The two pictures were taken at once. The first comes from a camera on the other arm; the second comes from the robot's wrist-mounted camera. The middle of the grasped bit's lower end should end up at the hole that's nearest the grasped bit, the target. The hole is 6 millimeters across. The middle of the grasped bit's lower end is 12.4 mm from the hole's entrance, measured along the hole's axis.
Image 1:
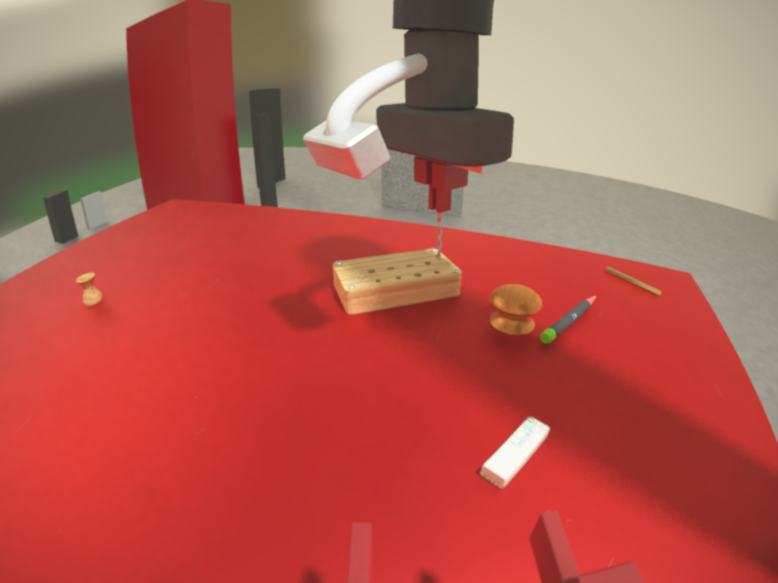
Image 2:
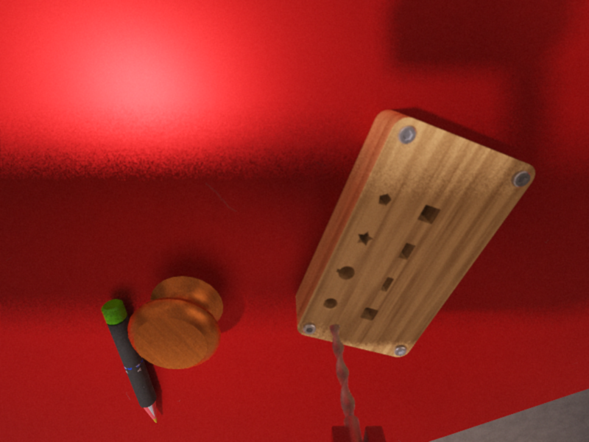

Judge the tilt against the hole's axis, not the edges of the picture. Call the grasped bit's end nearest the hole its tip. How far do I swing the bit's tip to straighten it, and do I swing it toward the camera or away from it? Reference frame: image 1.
3.3°, toward the camera
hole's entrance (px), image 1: (437, 272)
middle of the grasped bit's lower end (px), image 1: (438, 258)
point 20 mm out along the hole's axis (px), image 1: (438, 250)
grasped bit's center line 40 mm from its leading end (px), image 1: (440, 215)
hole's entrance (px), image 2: (330, 303)
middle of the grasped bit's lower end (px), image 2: (334, 326)
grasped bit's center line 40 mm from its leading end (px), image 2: (351, 423)
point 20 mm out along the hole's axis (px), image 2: (337, 339)
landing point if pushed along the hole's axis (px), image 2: (330, 305)
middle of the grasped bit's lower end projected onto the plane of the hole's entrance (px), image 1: (437, 271)
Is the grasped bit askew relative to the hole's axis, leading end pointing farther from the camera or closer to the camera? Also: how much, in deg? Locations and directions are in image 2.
farther, 3.4°
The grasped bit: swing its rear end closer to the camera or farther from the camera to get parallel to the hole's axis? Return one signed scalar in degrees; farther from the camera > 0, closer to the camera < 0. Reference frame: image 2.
+3.4
